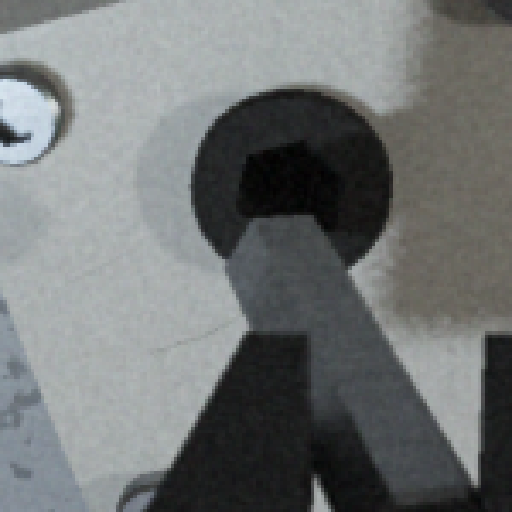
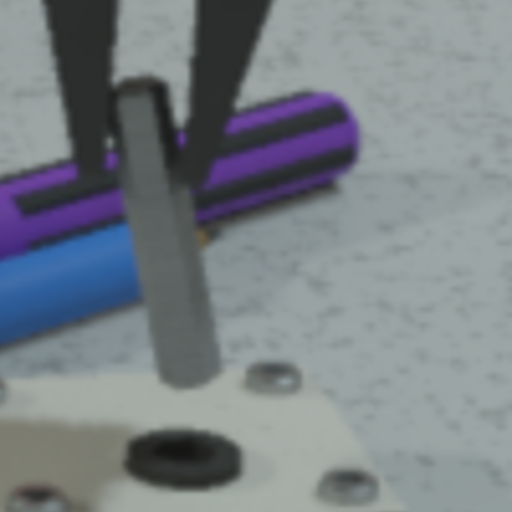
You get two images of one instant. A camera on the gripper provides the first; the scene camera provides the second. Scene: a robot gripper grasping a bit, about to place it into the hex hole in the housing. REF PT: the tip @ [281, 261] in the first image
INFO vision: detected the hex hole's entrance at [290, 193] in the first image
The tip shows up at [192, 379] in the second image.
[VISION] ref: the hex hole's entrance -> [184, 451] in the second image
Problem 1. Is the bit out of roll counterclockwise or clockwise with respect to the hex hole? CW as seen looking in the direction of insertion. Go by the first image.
clockwise
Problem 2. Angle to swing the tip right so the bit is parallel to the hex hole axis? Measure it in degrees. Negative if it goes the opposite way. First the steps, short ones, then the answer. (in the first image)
Tip at [281, 261]
30 mm back along its center line: [398, 488]
If it were straight, that would be at [246, 496]
The difference has a component of 149.6 px right
At about 20.31 px/mm, that's 149.6 / 20.31 = 7.4 mm
Its tail end leans asin(7.4 / 30) = 14° that way, so its tip points left
Final answer: 14
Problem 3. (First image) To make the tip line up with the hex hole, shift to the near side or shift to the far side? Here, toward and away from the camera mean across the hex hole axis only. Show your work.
The first image: tip at [281, 261], hex hole at [290, 193]
The second image: tip at [192, 379], hex hole at [184, 451]
Let g be the gap along the axis, d the offset away from the first image's camera, and s the offset to the right in the first image
s ≈ 0.0 mm
In the first image it looks 4.4 mm out along the axis: 0.37 g + 0.93 d = 4.4
In the second image it looks 8.2 mm out along the axis: 0.92 g + 0.39 d + 0.06 s = 8.2
Solving: g = 8.3 mm, d = 1.4 mm
Final answer: near side
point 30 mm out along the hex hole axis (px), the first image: [260, 395]
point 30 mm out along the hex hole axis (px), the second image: [204, 207]
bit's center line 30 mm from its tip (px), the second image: [145, 136]
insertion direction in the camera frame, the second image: [-0.12, 0.95, 0.28]
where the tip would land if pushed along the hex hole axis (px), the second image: [186, 446]
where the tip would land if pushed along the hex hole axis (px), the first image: [288, 212]
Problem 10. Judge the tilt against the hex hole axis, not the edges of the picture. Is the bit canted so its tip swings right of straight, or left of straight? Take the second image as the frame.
Right
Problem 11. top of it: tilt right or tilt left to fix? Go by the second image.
right
